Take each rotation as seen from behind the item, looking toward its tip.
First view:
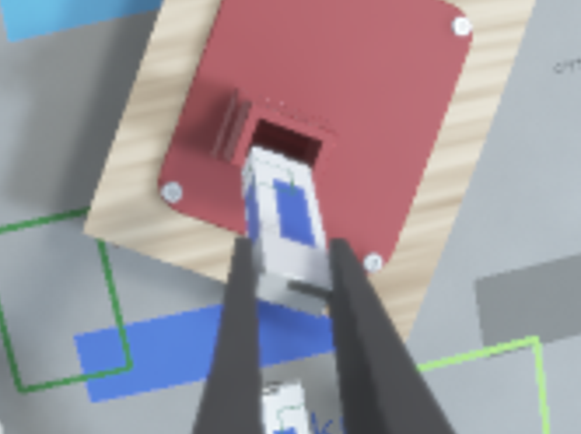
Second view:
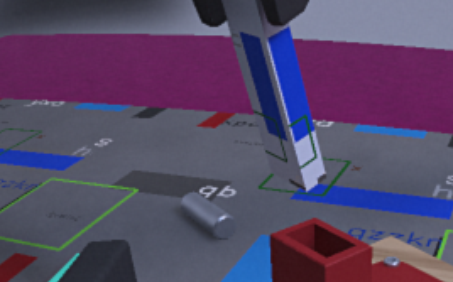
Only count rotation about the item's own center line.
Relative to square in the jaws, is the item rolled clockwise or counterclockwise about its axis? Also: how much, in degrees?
clockwise, 19.0°

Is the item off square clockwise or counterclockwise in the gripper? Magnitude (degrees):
clockwise, 19.0°
